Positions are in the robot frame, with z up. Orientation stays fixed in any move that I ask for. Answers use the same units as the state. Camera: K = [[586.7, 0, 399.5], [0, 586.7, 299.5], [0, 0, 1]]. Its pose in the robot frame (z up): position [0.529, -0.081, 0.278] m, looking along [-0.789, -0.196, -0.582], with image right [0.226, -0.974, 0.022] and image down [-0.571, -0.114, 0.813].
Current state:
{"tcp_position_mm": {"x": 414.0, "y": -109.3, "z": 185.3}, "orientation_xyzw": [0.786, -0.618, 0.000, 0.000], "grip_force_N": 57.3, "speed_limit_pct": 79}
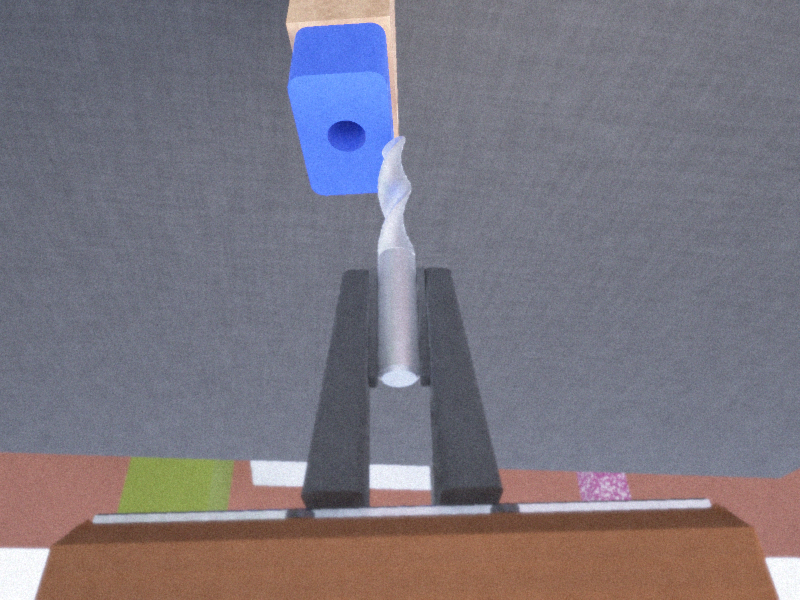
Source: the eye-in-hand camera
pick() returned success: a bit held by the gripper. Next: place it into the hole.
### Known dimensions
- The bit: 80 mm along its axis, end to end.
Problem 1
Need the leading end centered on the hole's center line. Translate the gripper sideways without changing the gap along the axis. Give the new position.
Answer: {"x": 412.3, "y": -94.9, "z": 185.3}
